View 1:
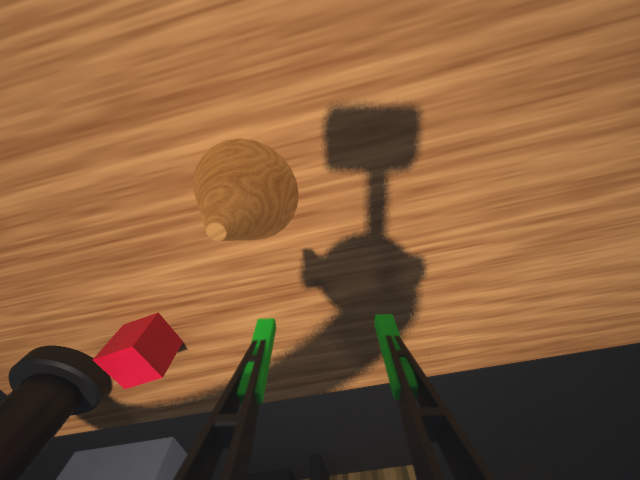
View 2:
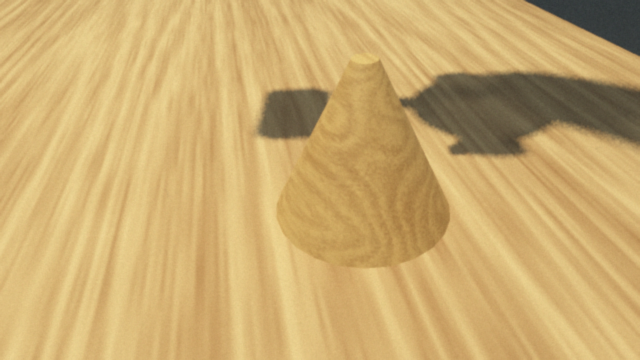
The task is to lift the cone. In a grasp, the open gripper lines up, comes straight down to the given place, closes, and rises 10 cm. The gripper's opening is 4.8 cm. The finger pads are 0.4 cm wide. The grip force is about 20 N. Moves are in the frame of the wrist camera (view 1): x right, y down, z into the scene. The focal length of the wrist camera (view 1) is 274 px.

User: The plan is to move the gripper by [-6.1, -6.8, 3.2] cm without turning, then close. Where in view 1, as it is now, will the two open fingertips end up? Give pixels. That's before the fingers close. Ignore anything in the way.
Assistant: [183, 195] and [263, 192]

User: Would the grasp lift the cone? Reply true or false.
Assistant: false
